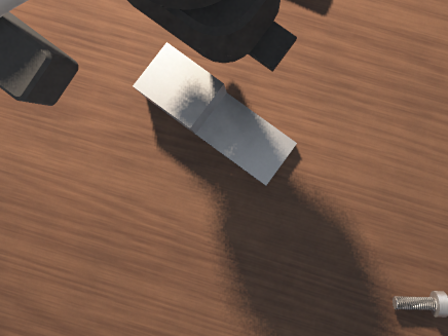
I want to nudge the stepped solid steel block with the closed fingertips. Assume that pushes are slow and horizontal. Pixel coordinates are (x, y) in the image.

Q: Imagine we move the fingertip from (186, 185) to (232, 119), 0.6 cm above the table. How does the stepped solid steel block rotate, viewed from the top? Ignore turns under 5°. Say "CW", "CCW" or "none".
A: CCW
